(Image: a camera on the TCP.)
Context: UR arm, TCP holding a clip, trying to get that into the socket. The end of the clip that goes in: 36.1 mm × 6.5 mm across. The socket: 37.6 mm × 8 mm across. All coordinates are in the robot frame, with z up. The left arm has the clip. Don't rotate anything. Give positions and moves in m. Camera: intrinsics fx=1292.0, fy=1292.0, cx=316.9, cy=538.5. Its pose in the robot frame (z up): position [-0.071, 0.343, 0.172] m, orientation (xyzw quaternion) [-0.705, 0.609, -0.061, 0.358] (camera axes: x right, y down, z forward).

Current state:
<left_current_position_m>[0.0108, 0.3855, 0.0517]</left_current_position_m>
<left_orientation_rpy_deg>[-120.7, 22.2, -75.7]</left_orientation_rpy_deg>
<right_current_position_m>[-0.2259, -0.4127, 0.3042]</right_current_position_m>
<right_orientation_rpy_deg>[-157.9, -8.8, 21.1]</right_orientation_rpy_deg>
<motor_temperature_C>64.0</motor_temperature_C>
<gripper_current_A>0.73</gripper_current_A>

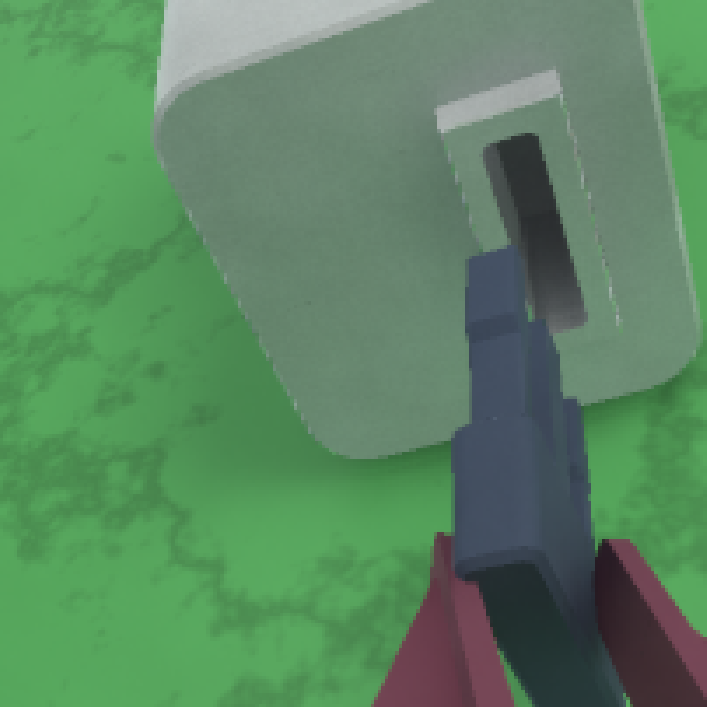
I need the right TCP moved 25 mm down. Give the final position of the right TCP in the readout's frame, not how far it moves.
[-0.2259, -0.4127, 0.2792]

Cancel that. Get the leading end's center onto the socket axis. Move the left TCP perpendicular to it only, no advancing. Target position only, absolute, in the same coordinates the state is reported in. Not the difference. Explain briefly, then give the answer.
Now at [0.0108, 0.3855, 0.0517]
Move by [0.0009, -0.0031, -0.0061]
x: 0.0108 + 0.0009 = 0.0117
y: 0.3855 - 0.0031 = 0.3824
z: 0.0517 - 0.0061 = 0.0456
Answer: [0.0117, 0.3824, 0.0456]

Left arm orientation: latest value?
[-120.7, 22.2, -75.7]
